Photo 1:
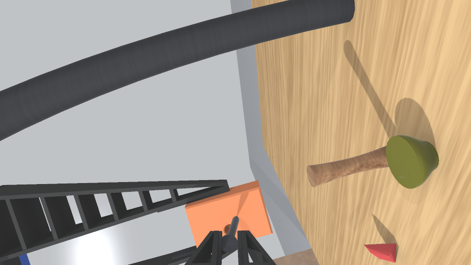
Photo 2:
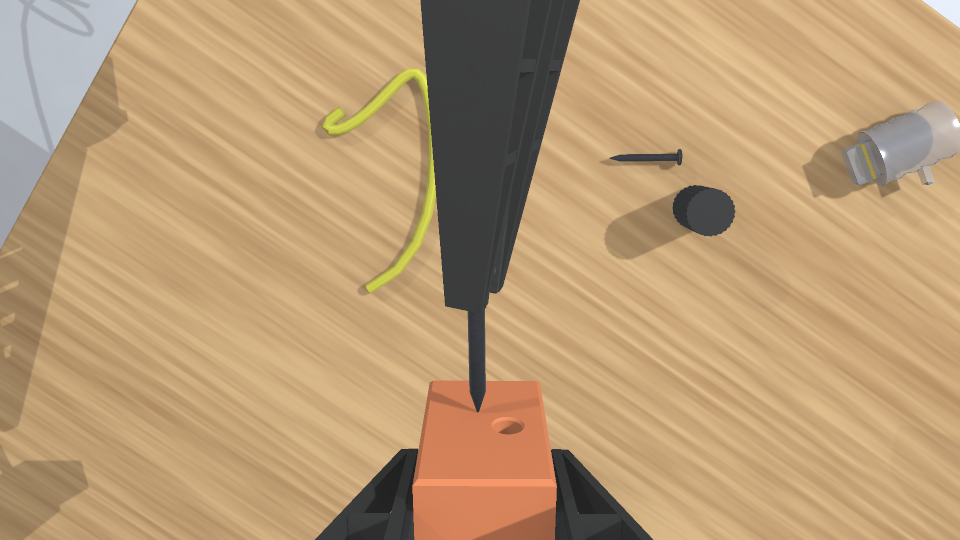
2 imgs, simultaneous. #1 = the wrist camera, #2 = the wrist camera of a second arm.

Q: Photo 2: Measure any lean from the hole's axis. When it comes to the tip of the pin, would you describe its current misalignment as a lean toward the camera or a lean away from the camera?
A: Away

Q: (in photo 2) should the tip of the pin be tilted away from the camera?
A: no

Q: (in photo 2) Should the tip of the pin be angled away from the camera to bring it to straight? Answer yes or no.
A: no

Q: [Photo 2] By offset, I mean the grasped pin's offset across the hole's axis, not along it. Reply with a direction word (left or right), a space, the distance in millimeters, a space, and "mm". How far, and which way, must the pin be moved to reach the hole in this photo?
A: right 6.3 mm

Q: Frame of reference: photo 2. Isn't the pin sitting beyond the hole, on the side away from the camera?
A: Yes

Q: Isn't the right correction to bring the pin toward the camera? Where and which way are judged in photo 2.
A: Yes

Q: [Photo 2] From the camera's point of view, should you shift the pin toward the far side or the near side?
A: The near side
